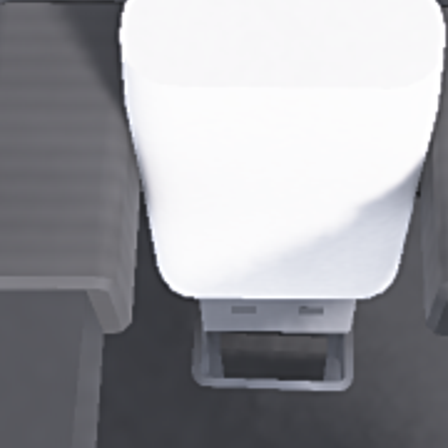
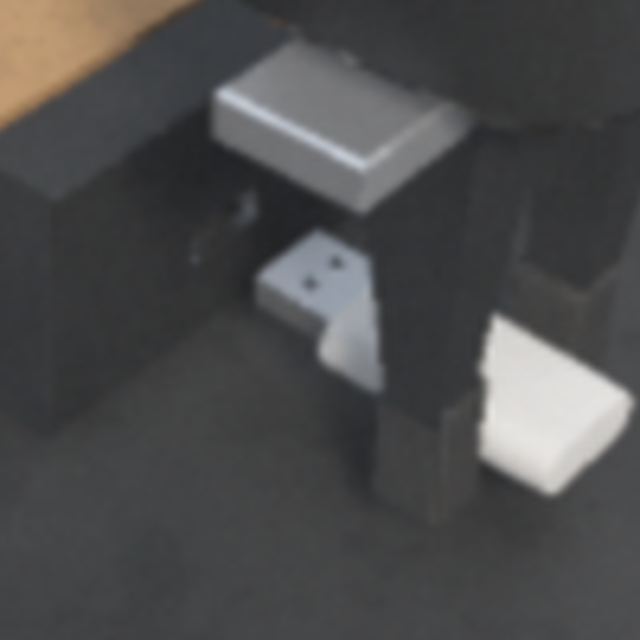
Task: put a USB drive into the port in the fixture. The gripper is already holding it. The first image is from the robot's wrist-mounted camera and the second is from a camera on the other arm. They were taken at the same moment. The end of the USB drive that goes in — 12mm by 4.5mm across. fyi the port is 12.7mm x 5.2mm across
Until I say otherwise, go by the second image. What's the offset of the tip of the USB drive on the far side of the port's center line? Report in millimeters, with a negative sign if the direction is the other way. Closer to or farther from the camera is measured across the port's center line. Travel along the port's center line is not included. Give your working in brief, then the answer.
The second image: tip at (285, 265), port at (224, 223)
The first image: tip at (277, 305), port at (273, 350)
Let g be the gap along the axis, d the offset away from the second image's camera, and s the offset downward in the second image
s ≈ 1.0 mm
In the second image it looks 9.1 mm out along the axis: 0.88 g + 0.48 d = 9.1
In the first image it looks 0.3 mm across the axis (right is positive): -0.69 d + 0.72 s = 0.3
Solving: g = 10.0 mm, d = 0.6 mm
So: 0.6
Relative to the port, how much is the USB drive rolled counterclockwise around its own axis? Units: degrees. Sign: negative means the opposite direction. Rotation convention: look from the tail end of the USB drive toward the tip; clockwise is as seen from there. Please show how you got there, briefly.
Across its tip, its midline runs from (255, 289) to (315, 243)
Matched to the port, that would run from (255, 288) to (315, 244)
So it's rolled about 2° counterclockwise
So: 2
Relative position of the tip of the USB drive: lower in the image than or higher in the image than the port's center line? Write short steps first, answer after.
Tip at (285, 265), port at (224, 223)
Gap along the axis ≈ 10.1 mm
Pushed straight in, it lands at (223, 231)
Its miss has a component of 8.2 px down in the image
Scale that way ≈ 7.98 px/mm
Offset = 8.2 / 7.98 = 1.0 mm
So: lower
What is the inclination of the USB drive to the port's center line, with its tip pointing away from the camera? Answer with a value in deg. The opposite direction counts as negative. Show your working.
If it were straight, the USB drive would be seen about 63° from end-on
It's seen about 64° from end-on
Its tail end leans 64 - 63 = 1° away from the camera, so its tip points towards the camera
So: -1
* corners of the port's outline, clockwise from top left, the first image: (204, 318), (345, 324), (344, 382), (199, 377)
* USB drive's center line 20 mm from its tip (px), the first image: (279, 212)
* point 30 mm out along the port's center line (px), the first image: (273, 239)
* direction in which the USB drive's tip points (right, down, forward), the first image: [-0.02, 0.52, 0.85]
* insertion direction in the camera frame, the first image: [-0.02, 0.48, 0.87]
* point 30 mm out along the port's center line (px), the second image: (417, 327)
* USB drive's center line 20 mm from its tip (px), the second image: (414, 341)
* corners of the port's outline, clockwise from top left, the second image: (193, 229), (257, 185), (255, 217), (191, 262)
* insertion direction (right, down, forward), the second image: [-0.77, -0.44, 0.46]
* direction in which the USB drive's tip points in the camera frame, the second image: [-0.76, -0.47, 0.44]
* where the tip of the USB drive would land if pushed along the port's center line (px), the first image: (277, 337)
